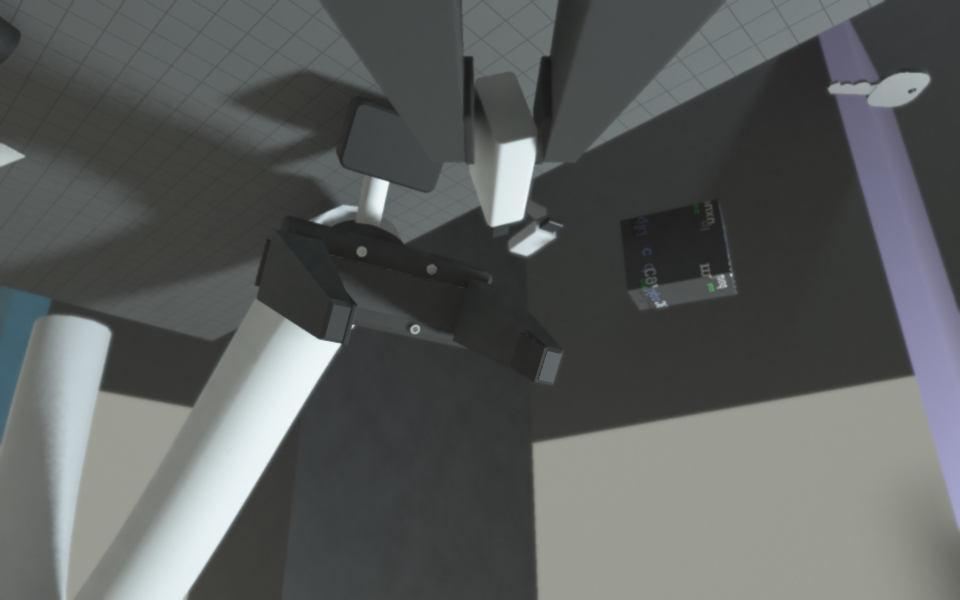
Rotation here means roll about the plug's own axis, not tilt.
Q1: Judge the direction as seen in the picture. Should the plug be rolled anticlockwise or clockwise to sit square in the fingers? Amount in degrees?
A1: 17° clockwise

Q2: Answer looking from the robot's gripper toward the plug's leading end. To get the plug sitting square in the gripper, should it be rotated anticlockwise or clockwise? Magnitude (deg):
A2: 17° clockwise

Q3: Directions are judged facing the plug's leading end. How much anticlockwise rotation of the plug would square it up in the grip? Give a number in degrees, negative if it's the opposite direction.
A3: 17

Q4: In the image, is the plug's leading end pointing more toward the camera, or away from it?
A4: Away

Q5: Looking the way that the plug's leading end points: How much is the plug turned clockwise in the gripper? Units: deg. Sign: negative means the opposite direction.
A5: -17
